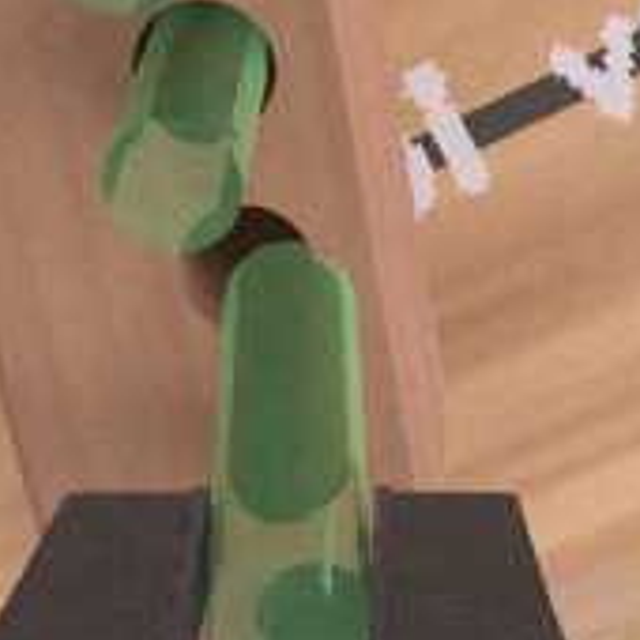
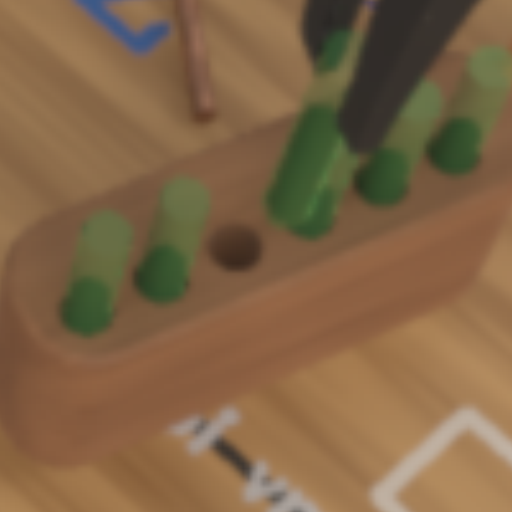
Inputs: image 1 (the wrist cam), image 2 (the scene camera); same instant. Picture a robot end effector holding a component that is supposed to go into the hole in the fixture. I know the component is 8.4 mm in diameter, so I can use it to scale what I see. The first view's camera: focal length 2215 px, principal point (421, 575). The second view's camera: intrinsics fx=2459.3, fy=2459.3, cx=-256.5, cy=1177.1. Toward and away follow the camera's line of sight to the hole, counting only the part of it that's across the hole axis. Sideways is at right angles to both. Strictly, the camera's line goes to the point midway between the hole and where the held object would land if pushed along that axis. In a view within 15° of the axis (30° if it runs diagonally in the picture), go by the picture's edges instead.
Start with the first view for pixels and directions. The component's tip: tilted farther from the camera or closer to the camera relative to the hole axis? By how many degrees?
1° farther
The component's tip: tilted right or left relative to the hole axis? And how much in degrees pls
3° left
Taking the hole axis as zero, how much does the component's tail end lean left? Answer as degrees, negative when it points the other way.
-3
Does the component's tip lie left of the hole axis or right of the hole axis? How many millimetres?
3 mm right
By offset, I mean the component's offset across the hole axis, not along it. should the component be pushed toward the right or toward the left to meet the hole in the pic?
toward the left
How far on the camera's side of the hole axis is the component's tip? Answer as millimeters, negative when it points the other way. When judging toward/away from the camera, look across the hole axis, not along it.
5
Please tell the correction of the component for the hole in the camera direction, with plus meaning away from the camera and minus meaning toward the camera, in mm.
+5 mm
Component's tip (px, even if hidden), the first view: (290, 296)
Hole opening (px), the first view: (246, 269)
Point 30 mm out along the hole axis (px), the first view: (212, 463)
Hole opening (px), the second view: (234, 247)
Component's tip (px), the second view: (285, 208)
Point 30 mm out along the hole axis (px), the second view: (273, 136)
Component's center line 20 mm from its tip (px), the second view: (316, 136)
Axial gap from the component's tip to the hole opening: 15 mm
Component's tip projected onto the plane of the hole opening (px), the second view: (265, 260)
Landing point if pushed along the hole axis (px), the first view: (300, 213)
